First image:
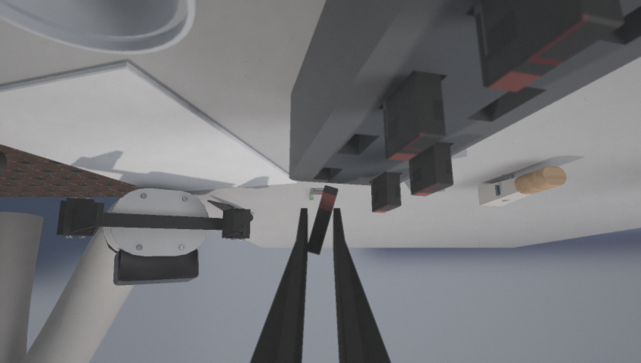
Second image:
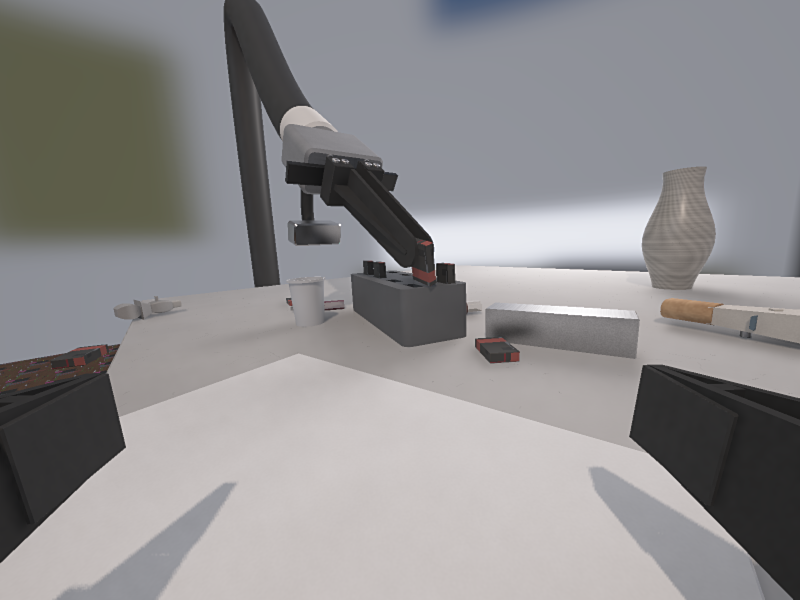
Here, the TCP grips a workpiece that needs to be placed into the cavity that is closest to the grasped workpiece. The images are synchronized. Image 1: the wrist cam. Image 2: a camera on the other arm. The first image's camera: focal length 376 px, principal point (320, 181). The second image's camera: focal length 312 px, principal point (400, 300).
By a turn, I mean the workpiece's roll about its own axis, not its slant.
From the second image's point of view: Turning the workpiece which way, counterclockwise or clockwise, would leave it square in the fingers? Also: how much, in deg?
1.9° clockwise

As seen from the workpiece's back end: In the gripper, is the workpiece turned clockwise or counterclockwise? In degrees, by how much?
1.9° counterclockwise
